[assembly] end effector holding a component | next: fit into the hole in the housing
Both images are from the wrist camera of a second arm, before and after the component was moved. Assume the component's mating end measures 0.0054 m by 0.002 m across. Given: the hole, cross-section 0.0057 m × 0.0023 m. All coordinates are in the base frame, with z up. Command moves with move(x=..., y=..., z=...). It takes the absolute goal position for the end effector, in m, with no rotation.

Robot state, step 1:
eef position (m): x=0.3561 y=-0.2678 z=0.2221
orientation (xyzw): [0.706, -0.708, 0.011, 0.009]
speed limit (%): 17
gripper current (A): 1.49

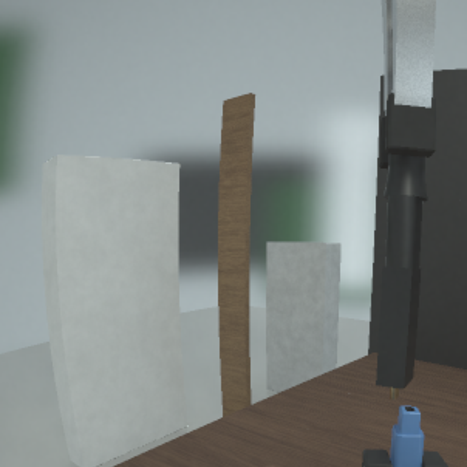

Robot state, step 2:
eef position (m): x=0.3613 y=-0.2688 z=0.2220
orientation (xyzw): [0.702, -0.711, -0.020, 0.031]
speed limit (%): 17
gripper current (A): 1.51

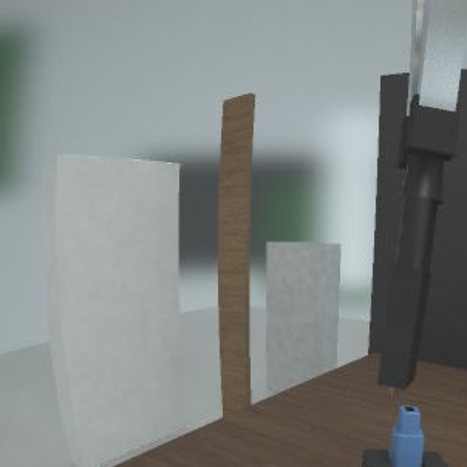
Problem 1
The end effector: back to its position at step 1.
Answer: move(x=0.3561, y=-0.2678, z=0.2221)
